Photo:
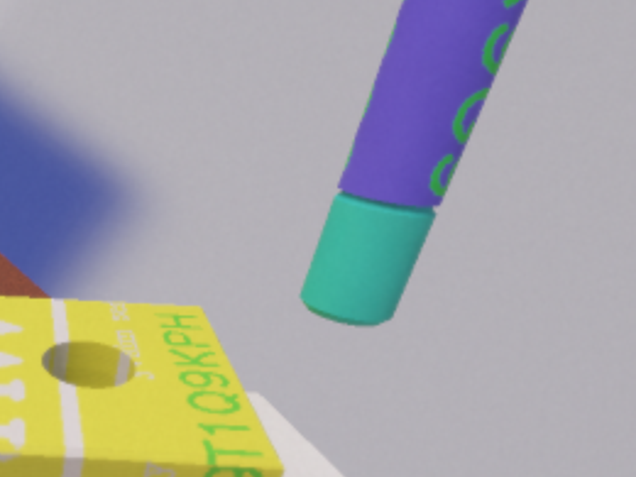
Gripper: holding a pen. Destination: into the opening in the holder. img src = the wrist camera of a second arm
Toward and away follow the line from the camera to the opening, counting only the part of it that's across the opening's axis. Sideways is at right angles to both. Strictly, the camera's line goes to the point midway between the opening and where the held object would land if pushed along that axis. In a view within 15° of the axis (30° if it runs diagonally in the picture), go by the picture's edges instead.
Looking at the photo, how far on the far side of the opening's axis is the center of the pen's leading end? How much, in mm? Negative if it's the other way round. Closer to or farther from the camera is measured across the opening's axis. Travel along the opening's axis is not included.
15.8
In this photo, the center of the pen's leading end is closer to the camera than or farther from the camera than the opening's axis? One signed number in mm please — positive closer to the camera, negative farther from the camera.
-15.8
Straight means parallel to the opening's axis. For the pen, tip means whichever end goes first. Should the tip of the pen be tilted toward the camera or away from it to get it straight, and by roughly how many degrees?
Away from the camera, 5.9°
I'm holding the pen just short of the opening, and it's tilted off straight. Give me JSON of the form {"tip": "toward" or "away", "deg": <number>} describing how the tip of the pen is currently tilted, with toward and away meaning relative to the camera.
{"tip": "toward", "deg": 5.9}
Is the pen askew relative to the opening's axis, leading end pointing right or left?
left
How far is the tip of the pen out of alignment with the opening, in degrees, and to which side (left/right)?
1.8 degrees, left
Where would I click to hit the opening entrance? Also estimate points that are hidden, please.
(88, 363)
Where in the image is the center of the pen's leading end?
(342, 313)
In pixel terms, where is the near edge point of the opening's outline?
(75, 386)
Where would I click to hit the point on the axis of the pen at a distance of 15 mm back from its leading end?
(393, 180)
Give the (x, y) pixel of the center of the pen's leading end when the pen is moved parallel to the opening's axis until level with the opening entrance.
(328, 350)
